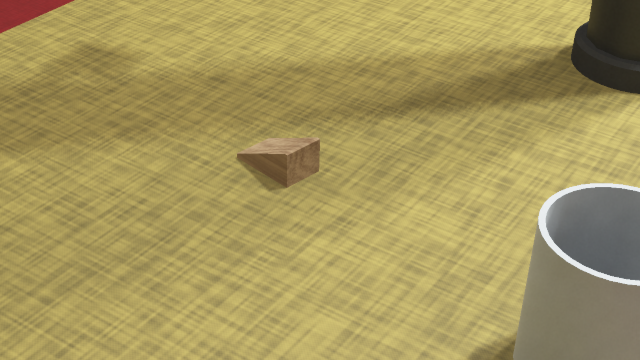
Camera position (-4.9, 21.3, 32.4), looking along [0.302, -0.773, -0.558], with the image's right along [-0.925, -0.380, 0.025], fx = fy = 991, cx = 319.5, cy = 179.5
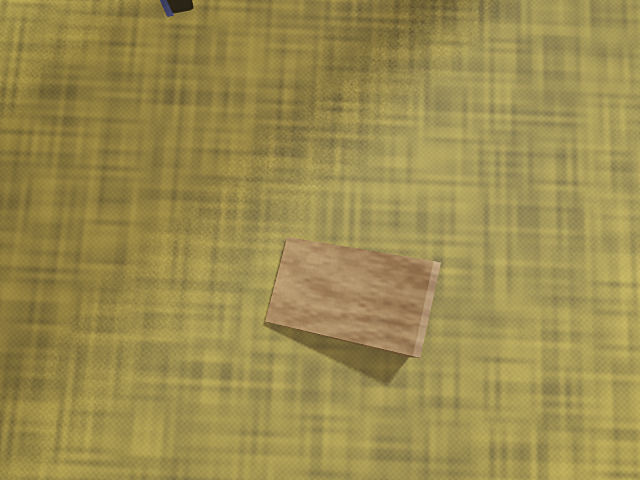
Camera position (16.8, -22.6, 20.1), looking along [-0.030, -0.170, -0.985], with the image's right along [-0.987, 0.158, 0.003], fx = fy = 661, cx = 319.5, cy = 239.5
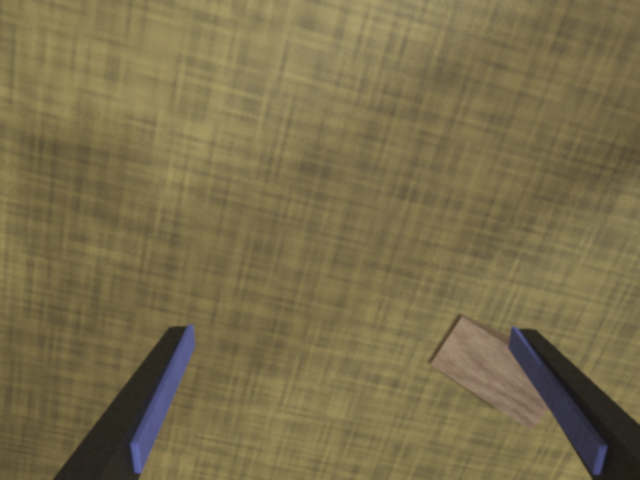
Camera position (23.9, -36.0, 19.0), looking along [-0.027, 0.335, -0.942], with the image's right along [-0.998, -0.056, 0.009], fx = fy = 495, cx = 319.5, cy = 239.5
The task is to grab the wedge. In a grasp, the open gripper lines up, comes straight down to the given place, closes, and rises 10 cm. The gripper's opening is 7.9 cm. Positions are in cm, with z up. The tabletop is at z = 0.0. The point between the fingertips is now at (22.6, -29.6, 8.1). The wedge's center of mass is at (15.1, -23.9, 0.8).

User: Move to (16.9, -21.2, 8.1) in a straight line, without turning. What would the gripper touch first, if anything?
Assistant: Nothing
